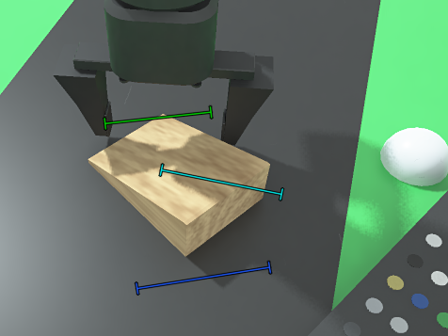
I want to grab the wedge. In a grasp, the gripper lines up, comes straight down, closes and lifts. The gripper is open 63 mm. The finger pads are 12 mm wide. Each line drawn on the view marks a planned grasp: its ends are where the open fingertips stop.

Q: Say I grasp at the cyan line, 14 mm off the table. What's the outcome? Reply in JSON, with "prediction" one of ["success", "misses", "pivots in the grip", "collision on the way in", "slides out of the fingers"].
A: {"prediction": "collision on the way in"}
